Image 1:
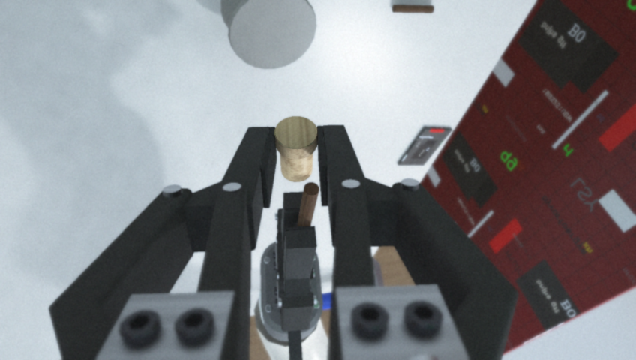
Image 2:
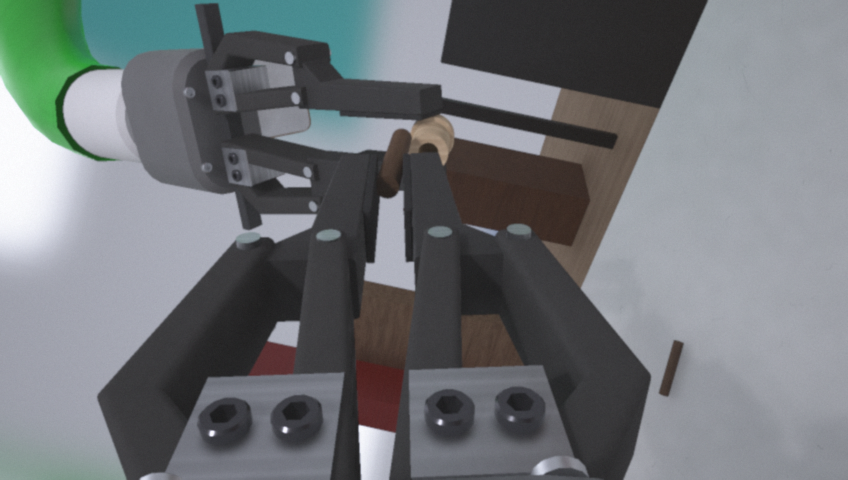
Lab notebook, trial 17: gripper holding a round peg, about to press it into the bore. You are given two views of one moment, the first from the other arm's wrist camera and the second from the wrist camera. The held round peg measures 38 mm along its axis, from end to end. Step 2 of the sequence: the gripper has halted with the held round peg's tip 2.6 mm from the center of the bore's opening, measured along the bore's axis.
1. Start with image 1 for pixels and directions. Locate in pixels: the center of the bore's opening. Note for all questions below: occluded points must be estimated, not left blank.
[296, 169]

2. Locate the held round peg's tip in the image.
[311, 188]

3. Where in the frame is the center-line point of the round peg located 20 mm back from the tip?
[306, 212]

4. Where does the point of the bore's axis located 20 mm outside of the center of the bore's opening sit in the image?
[297, 194]

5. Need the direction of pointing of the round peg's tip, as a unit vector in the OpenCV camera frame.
[0.13, -0.56, -0.82]

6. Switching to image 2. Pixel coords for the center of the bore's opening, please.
[428, 152]

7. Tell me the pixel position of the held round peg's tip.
[401, 138]

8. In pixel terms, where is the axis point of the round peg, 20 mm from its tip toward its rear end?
[394, 161]

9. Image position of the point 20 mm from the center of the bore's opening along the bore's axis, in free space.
[423, 171]

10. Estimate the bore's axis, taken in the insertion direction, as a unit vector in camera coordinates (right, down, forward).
[0.07, -0.42, 0.90]

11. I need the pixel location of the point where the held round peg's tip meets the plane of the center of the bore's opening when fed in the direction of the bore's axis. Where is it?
[402, 136]

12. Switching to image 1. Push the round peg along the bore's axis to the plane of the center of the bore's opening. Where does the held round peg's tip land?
[311, 185]

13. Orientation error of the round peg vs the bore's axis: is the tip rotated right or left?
right

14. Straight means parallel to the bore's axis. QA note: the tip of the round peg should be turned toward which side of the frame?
Left

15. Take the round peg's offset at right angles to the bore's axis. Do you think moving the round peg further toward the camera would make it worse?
Yes

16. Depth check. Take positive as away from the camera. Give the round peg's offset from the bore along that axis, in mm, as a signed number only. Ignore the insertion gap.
-7.9

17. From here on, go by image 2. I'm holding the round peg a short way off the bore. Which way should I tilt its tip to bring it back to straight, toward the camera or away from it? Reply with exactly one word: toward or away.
away

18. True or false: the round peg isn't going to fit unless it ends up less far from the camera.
False
